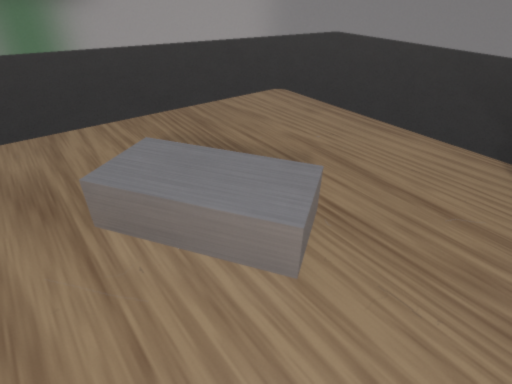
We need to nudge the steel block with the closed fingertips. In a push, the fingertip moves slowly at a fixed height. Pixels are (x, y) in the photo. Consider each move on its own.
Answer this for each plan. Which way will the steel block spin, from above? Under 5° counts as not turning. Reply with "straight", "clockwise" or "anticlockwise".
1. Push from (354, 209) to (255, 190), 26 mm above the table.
straight
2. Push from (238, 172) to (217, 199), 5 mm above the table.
straight
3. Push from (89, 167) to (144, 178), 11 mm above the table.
straight
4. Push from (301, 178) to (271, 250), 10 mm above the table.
clockwise
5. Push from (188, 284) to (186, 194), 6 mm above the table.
clockwise
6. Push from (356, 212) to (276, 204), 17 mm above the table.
straight
